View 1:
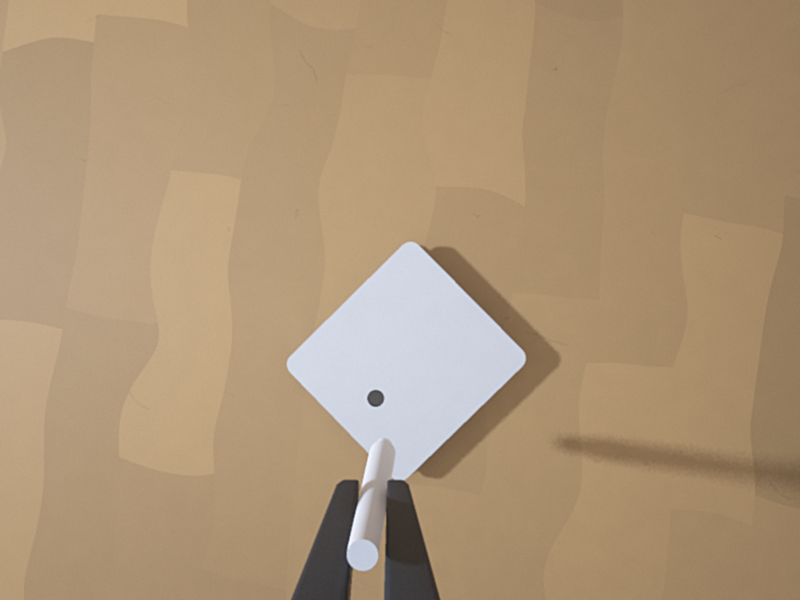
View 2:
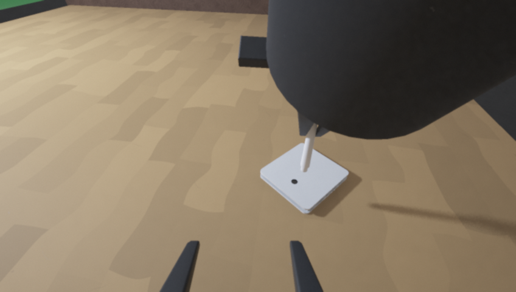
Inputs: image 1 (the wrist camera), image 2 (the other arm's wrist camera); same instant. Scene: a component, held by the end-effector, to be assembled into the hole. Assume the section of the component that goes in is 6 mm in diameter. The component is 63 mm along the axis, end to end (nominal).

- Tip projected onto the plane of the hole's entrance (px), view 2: [300, 189]
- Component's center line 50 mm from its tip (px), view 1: [369, 521]
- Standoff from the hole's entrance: 28.0 mm
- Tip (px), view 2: [304, 170]
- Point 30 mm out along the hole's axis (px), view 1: [368, 418]
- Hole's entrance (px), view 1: [375, 398]
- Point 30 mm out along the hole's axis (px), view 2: [297, 160]
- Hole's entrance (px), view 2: [294, 181]
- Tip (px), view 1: [384, 446]
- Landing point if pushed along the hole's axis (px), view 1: [388, 423]

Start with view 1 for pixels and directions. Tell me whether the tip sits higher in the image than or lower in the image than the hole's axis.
Lower
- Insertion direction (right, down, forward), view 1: [0.03, 0.00, 1.00]
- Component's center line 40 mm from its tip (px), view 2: [310, 135]
